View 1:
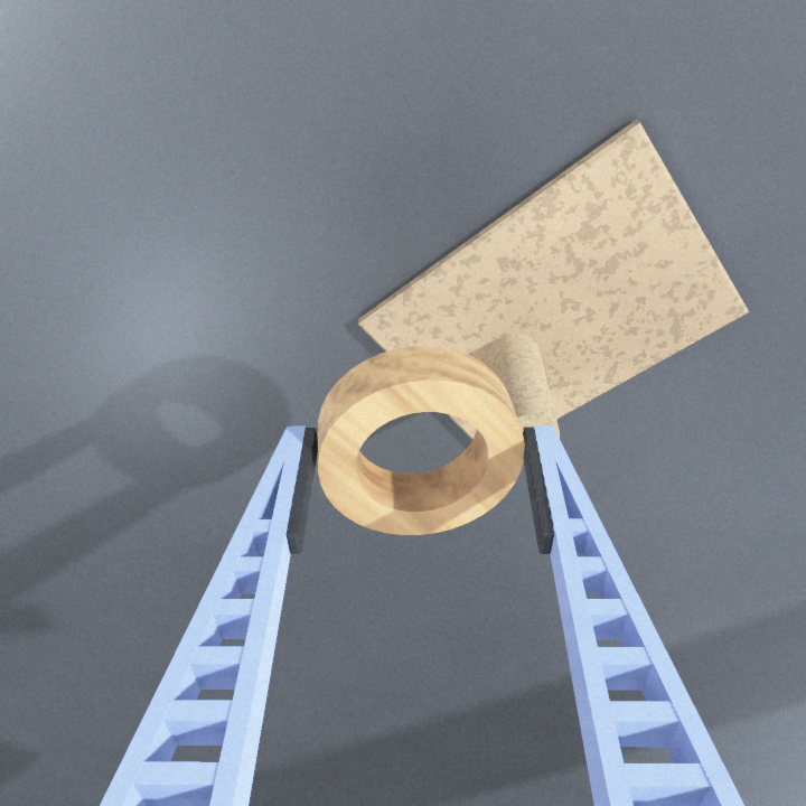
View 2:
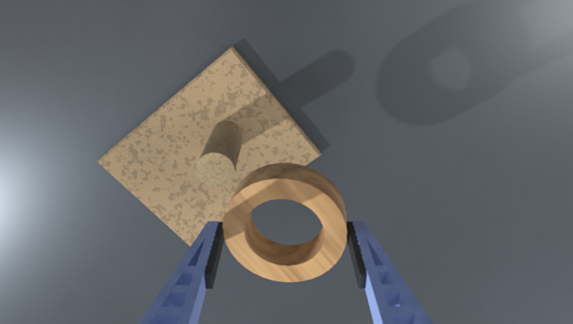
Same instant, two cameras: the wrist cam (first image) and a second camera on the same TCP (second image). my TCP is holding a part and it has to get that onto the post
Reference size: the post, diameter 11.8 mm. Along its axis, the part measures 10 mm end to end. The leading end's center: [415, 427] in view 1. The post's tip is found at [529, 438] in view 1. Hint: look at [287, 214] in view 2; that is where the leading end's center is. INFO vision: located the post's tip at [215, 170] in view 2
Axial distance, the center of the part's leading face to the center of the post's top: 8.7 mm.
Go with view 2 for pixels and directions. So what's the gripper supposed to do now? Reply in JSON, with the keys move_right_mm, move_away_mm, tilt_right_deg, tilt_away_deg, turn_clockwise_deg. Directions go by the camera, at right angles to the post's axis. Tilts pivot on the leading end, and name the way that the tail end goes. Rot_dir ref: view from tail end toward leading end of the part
{"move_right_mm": -23.4, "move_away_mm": -6.4, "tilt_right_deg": 7, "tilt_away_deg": -2, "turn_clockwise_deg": 0}
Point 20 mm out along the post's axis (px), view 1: [543, 514]
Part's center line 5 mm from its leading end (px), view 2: [285, 224]
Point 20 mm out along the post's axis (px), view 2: [203, 204]
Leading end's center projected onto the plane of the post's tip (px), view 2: [287, 199]
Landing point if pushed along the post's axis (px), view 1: [415, 397]

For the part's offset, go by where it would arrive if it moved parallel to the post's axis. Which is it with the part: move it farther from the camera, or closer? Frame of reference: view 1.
Move it farther from the camera, 12.9 mm.

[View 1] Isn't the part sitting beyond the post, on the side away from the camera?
No
